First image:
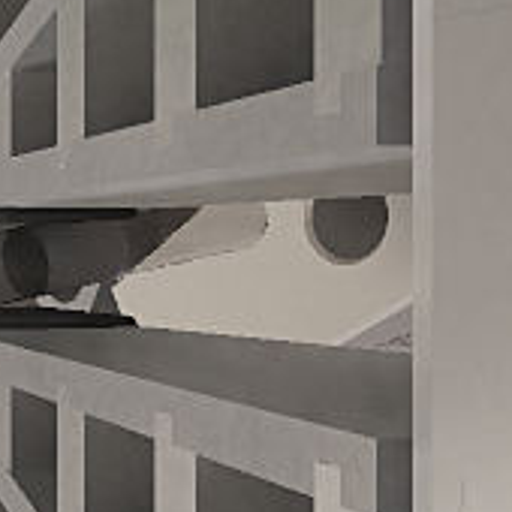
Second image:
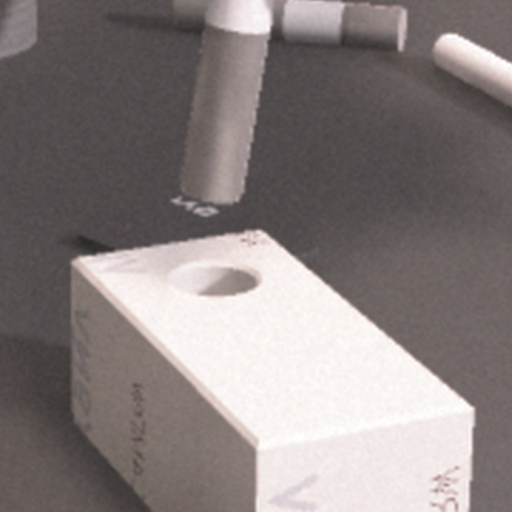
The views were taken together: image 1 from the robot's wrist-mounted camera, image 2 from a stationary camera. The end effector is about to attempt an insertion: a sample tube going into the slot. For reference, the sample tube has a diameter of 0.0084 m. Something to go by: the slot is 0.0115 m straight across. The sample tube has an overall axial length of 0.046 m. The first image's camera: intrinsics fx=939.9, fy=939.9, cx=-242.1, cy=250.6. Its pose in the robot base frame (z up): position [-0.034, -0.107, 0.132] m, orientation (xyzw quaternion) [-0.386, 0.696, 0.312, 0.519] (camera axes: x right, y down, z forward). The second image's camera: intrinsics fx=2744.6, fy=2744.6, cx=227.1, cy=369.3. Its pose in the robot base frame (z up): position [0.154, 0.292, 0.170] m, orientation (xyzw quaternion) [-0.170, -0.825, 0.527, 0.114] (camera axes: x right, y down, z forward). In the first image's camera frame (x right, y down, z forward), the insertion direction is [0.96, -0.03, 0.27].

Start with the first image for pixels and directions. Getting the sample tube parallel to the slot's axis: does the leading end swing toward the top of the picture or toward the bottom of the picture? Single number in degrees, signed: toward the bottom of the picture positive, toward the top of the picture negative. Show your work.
Leading end at (242, 216)
30 mm back along its center line: (57, 255)
If it were straight, that would be at (37, 222)
The difference has a component of 33.5 px toward the bottom of the picture
At about 8.36 px/mm, that's 33.5 / 8.36 = 4.0 mm
Its tail end leans asin(4.0 / 30) = 8° that way, so its leading end points toward the top of the picture
Answer: 8
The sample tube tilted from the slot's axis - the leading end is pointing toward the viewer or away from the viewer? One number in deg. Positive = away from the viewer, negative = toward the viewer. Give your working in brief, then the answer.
If it were straight, the sample tube would be seen about 47° from end-on
It's seen about 41° from end-on
Its tail end leans 47 - 41 = 6° toward the viewer, so its leading end points away from the viewer
Answer: 6
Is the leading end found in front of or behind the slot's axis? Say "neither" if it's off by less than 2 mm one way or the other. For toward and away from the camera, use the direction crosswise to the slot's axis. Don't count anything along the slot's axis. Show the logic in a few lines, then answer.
The first image: leading end at (242, 216), slot at (344, 216)
The second image: leading end at (210, 194), slot at (215, 278)
Let g be the gap along the axis, d the offset away from the first image's camera, and s the offset downward in the first image
s ≈ -0.4 mm
In the first image it looks 11.2 mm out along the axis: 0.68 g + 0.74 d = 11.2
In the second image it looks 11.1 mm out along the axis: 0.92 g - 0.38 d - 0.05 s = 11.1
Solving: g = 13.3 mm, d = 2.9 mm
Answer: Behind
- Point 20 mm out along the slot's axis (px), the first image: (216, 220)
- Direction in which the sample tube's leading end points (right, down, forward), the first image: [0.91, -0.17, 0.37]
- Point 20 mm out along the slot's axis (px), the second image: (216, 139)
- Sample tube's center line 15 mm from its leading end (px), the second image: (227, 85)
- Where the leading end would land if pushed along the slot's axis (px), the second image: (209, 286)
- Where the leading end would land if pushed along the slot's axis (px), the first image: (324, 214)
